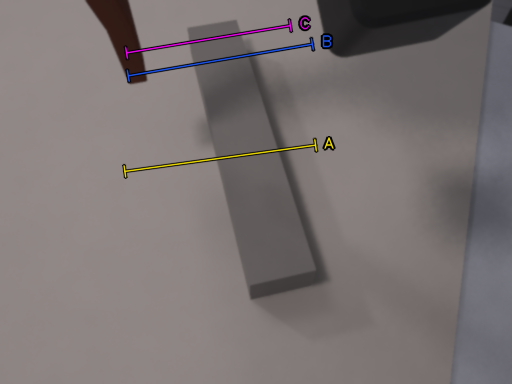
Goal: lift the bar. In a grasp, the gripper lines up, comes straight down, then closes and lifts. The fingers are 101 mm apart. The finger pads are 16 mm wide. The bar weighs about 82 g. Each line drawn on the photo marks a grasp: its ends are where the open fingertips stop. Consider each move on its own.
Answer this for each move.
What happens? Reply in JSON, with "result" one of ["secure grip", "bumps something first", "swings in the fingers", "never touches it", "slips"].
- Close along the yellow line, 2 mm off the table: {"result": "secure grip"}
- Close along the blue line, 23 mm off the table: {"result": "never touches it"}
